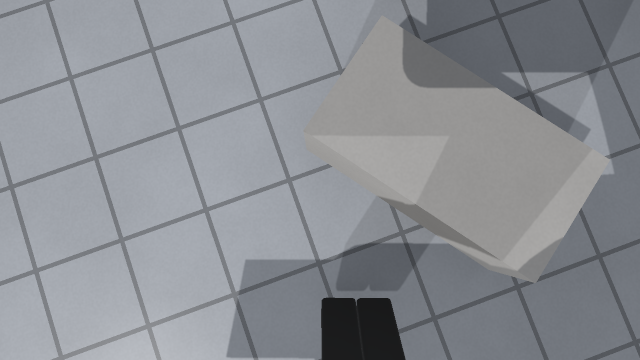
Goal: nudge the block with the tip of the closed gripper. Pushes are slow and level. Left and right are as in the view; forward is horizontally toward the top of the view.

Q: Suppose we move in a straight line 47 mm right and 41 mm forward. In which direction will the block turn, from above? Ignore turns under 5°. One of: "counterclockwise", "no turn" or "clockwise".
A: counterclockwise
